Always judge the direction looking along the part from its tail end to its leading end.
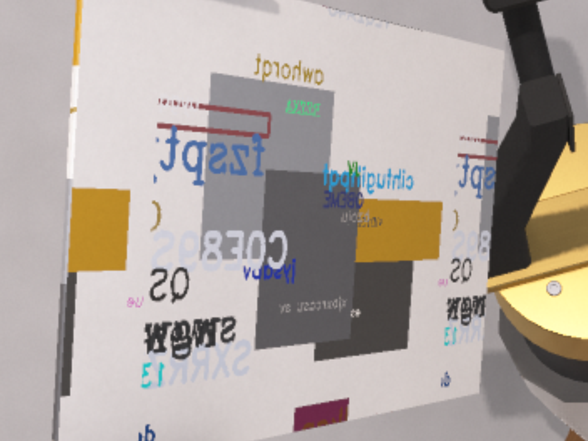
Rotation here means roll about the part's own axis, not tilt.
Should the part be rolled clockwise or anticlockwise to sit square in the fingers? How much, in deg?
anticlockwise, 4°
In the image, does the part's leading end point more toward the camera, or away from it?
away
